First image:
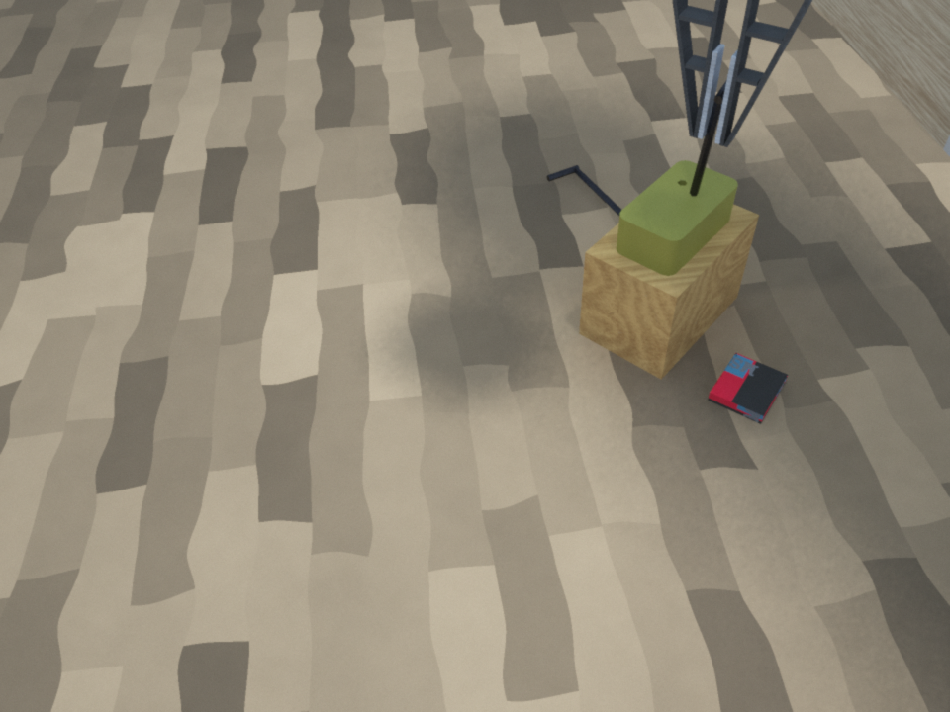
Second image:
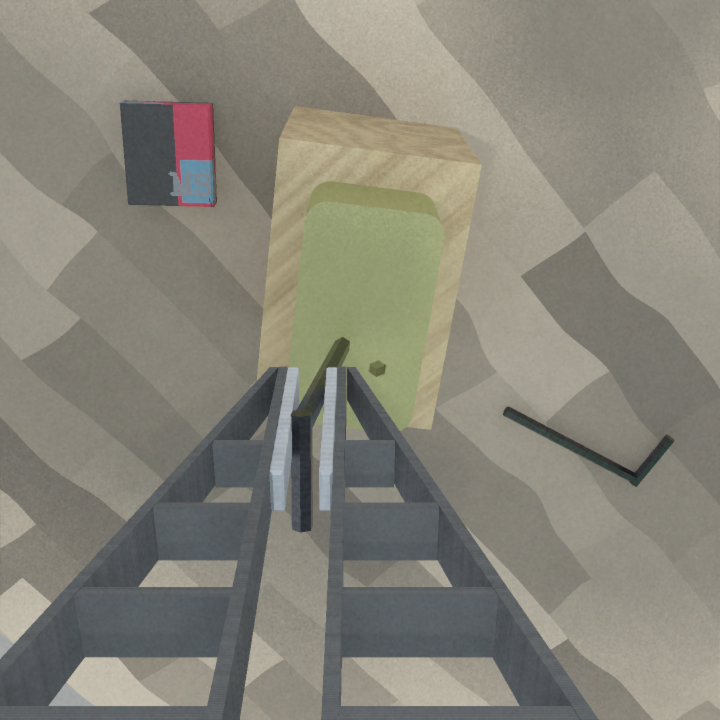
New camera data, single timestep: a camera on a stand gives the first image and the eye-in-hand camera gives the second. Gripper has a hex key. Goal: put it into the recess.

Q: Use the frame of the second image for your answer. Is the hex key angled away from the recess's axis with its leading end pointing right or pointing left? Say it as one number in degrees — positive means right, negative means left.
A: +6
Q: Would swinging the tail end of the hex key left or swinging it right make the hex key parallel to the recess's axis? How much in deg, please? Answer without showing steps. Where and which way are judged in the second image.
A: Right, 6 degrees
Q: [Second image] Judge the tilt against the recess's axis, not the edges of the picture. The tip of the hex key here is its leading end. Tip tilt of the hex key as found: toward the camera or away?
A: As found, the tip is tilted 9° away from the camera.
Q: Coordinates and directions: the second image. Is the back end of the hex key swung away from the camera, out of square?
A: No
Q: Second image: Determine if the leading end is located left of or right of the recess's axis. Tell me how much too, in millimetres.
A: Left, 7.8 mm
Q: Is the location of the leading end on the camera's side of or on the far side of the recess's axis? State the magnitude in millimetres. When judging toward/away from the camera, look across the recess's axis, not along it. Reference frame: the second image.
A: Camera's side, 6.8 mm
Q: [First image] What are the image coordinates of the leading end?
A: (693, 193)
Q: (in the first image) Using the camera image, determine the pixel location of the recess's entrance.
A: (682, 182)
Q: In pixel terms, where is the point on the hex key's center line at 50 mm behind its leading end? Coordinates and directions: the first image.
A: (718, 103)
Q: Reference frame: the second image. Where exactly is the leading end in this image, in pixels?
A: (342, 344)
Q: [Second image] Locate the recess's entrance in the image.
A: (377, 369)
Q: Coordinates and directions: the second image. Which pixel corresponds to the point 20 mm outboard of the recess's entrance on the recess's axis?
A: (379, 410)
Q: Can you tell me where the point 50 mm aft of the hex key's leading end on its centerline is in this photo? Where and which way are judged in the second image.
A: (304, 418)
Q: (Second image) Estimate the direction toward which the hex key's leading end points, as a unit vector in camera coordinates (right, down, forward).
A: [0.11, -0.25, 0.96]
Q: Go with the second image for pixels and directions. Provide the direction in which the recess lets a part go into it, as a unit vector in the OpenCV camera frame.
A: [0.00, -0.40, 0.92]
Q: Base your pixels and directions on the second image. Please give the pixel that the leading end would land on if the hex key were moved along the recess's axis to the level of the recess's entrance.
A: (342, 342)
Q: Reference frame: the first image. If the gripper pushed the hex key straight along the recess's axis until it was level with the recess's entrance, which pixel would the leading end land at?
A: (693, 196)
